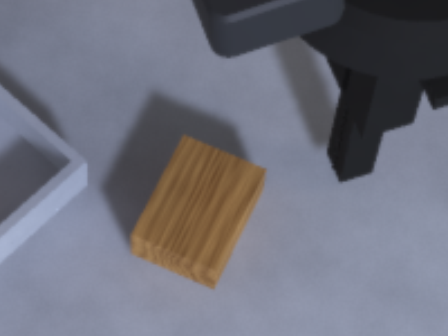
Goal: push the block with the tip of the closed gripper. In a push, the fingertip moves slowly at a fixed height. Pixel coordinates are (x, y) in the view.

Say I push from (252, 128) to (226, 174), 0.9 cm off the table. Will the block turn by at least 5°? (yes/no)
no
